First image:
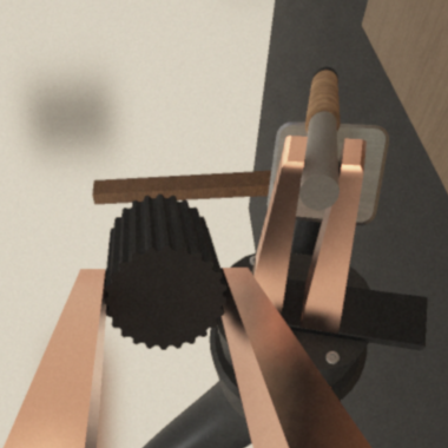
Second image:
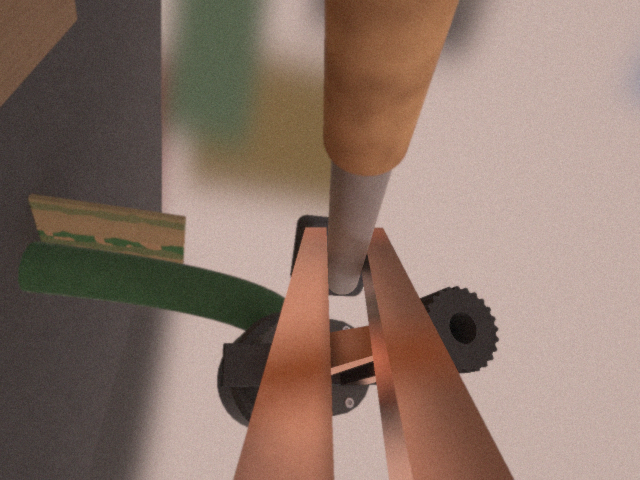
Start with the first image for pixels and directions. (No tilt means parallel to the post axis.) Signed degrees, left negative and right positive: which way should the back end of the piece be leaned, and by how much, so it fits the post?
-18°

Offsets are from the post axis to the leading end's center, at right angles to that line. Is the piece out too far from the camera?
Yes

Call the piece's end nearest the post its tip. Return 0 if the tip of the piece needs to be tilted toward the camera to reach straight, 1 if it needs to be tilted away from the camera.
0

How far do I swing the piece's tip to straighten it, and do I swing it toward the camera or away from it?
6°, toward the camera

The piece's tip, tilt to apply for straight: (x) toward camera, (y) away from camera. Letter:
x

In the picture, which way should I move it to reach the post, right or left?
right
